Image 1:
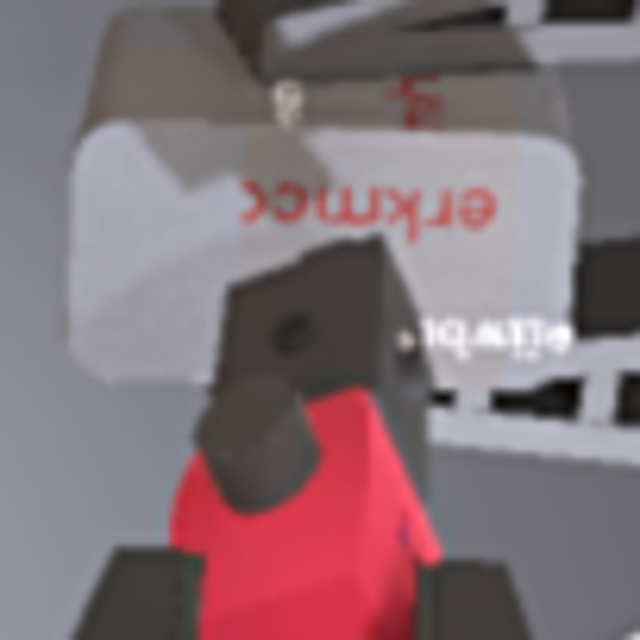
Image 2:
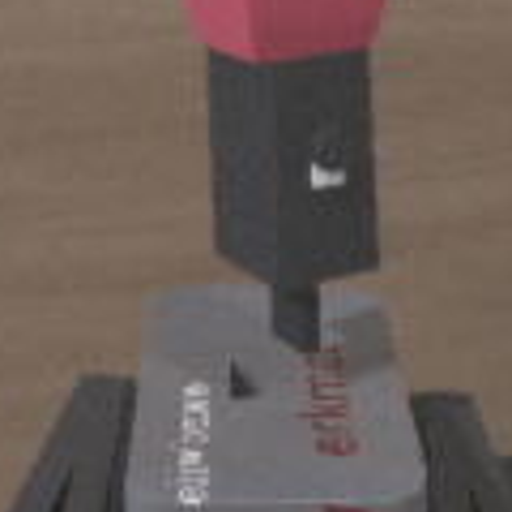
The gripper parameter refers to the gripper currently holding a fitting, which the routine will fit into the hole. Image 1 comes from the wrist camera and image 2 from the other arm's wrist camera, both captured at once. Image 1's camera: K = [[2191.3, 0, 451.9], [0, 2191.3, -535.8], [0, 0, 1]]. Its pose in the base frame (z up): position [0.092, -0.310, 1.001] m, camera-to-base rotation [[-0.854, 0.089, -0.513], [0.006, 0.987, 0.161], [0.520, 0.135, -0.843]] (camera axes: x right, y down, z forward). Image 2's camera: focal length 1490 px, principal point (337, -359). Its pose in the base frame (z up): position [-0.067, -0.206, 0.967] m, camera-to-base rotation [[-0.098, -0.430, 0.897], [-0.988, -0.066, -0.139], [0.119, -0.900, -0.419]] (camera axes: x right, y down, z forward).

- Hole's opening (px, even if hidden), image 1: (330, 283)
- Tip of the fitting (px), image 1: (330, 254)
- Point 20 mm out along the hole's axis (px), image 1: (331, 441)
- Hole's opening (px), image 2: (246, 380)
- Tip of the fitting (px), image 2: (298, 341)
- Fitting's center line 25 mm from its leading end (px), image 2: (284, 34)
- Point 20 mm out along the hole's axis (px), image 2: (256, 133)
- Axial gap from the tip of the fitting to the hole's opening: 3.0 mm
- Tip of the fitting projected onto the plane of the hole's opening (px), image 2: (297, 379)
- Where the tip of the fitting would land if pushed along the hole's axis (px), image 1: (330, 233)
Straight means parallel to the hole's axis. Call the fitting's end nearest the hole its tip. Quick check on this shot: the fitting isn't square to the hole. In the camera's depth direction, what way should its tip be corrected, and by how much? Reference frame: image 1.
Away from the camera, 5°
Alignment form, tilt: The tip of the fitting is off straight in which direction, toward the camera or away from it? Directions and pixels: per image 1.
The tip is off straight by 5° toward the camera.
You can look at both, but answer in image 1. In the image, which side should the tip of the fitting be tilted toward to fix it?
Left
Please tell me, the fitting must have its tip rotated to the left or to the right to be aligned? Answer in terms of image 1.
To the left.
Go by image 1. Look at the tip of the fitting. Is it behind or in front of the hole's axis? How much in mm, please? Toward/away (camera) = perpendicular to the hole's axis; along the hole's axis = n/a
In front, 4.2 mm
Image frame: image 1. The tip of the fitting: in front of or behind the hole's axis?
In front
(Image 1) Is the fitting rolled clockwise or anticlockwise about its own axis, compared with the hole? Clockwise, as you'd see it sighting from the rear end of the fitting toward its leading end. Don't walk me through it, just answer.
Anticlockwise
